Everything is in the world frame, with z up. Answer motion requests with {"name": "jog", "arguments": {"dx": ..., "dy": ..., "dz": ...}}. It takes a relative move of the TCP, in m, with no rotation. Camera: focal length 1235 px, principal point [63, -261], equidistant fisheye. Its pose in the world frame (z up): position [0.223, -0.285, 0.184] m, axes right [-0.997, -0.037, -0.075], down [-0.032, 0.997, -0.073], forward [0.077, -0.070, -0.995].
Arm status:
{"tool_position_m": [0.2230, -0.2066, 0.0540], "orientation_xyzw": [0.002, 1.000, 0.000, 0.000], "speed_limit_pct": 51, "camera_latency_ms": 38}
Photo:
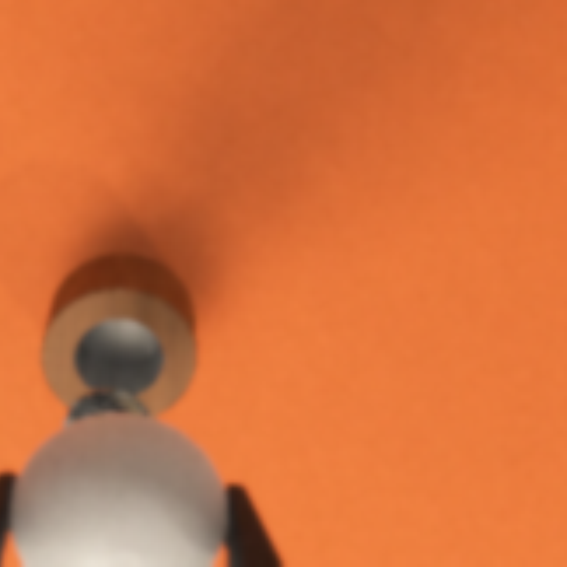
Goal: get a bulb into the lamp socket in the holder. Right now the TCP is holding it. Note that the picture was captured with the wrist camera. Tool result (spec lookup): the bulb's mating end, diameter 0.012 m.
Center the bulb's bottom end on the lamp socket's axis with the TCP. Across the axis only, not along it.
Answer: {"name": "jog", "arguments": {"dx": -0.0009, "dy": -0.0026, "dz": 0.0000}}
